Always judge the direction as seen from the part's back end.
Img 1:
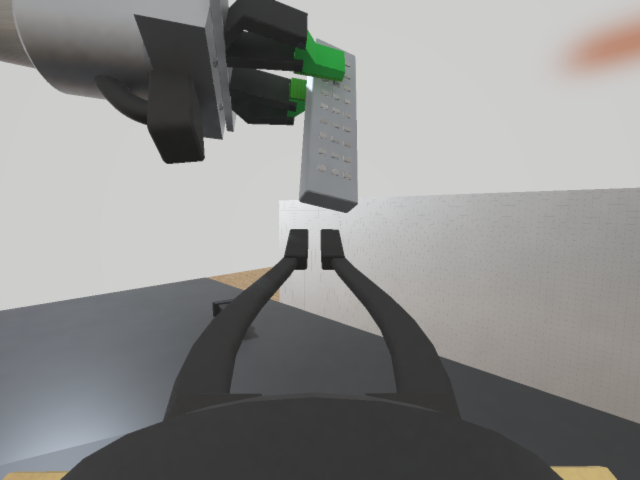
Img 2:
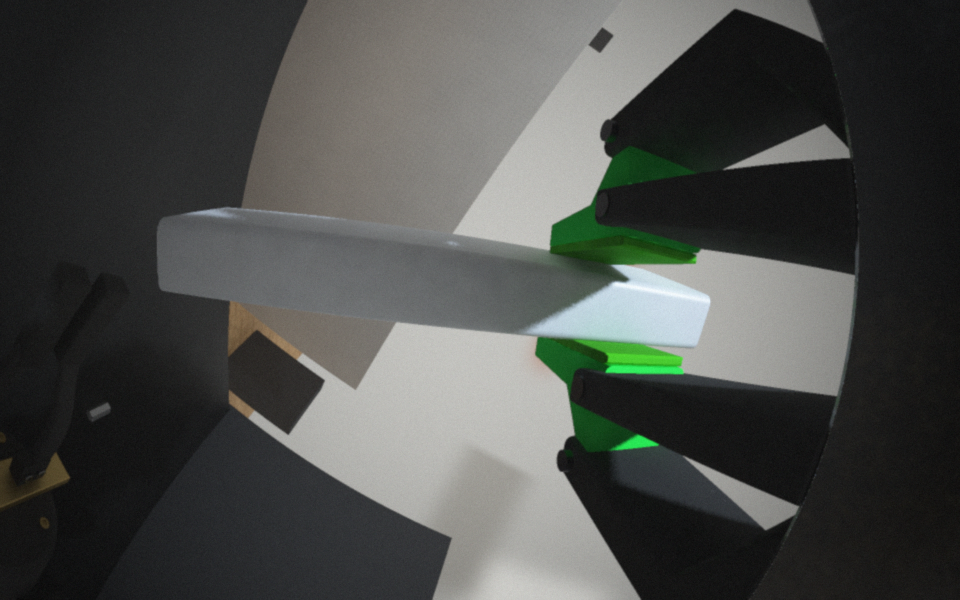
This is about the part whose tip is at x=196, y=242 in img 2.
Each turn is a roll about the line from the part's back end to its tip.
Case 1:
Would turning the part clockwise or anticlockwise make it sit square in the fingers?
clockwise
